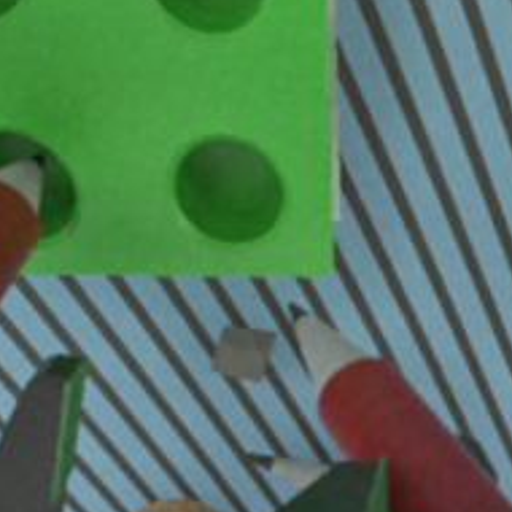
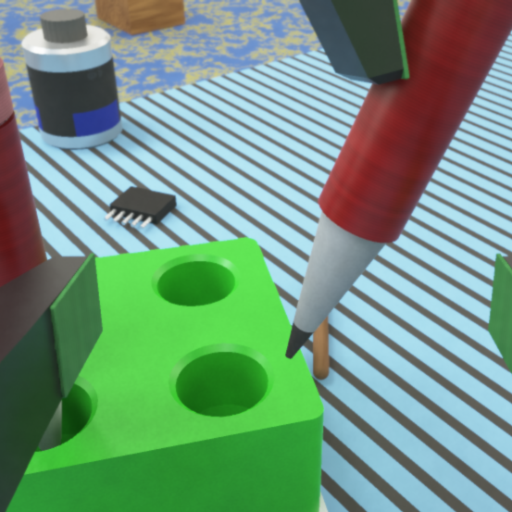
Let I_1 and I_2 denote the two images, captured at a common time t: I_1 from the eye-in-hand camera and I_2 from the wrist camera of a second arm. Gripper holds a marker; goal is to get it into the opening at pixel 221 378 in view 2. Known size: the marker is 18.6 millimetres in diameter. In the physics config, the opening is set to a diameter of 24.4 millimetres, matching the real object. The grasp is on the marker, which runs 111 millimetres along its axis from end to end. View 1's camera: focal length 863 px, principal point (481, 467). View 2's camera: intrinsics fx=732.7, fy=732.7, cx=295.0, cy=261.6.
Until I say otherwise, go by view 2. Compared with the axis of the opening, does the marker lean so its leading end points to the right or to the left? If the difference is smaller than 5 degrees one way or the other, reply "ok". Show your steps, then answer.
Leading end at (288, 356)
50 mm back along its center line: (381, 172)
If it were straight, that would be at (289, 162)
The difference has a component of 93.7 px to the right
At about 5.06 px/mm, that's 93.7 / 5.06 = 18.5 mm
Its back end leans asin(18.5 / 50) = 22° that way, so its leading end points to the left
=> left

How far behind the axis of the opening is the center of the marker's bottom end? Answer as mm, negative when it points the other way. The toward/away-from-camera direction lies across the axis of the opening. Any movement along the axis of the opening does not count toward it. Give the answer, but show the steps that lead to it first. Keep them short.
View 2: leading end at (288, 356), opening at (221, 378)
View 1: leading end at (291, 305), opening at (228, 195)
Let g be the gap along the axis, d the offset away from view 2's camera, and s the offset to the right in view 2
s ≈ 16.6 mm
In view 2 it looks 3.7 mm out along the axis: 0.72 g + 0.69 d - 0.04 s = 3.7
In view 1 it looks 18.7 mm out along the axis: 0.37 g - 0.92 d - 0.12 s = 18.7
Solving: g = 19.9 mm, d = -14.5 mm
=> -14.5

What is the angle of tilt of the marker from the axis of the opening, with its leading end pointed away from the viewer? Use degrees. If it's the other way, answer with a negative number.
-2
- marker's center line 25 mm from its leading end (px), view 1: (333, 361)
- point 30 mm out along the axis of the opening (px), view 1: (215, 250)
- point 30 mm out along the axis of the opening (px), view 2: (215, 286)
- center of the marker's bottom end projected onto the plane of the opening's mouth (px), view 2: (288, 416)
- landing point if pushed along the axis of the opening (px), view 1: (294, 267)
